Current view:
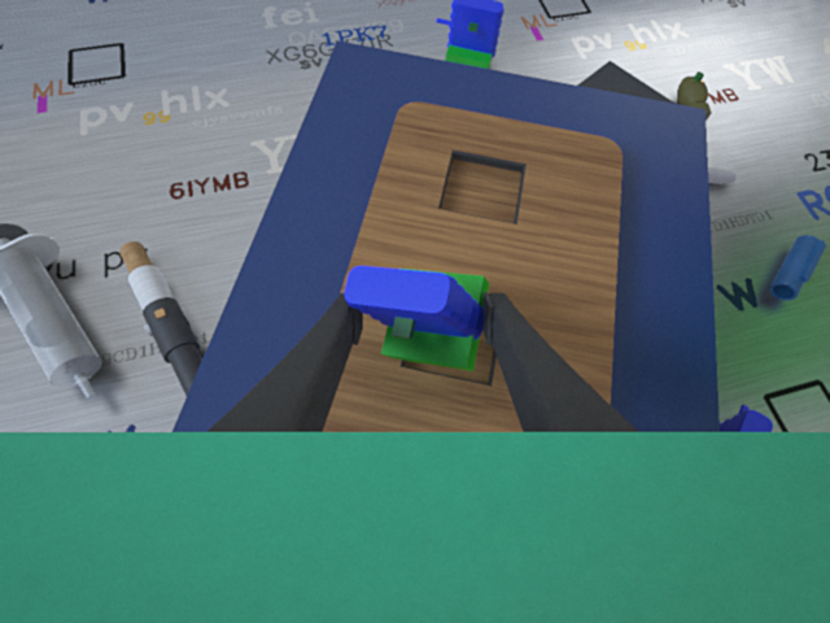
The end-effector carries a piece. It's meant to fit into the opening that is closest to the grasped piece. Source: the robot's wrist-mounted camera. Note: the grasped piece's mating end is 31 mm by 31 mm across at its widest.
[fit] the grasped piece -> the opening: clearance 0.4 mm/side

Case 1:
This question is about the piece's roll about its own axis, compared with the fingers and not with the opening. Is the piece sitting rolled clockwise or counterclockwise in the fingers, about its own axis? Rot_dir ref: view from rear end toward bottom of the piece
Clockwise

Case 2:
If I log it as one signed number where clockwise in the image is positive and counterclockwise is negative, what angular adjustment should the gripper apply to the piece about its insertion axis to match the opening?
-2.4°

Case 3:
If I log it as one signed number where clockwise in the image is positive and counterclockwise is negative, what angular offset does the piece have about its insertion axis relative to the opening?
2.4°

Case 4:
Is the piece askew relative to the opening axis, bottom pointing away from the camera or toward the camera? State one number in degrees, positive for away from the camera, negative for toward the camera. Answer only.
15.8

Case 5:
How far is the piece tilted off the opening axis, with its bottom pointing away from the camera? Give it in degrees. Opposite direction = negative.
15.8

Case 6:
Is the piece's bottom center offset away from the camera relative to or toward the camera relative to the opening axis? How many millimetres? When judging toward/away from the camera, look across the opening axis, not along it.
Toward, 2 mm

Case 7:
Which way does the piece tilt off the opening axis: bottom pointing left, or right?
Right

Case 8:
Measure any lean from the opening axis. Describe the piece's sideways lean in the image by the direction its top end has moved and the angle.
Left, 20.7°

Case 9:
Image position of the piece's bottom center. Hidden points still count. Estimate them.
(440, 322)

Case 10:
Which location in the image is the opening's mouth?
(453, 334)

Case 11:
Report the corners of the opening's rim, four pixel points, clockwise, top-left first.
(421, 289), (501, 306), (489, 383), (403, 364)

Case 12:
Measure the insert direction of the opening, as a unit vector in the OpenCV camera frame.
[-0.05, 0.44, 0.89]

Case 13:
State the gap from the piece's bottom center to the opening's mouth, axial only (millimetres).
12 mm

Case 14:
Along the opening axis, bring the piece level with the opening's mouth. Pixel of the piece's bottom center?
(438, 335)
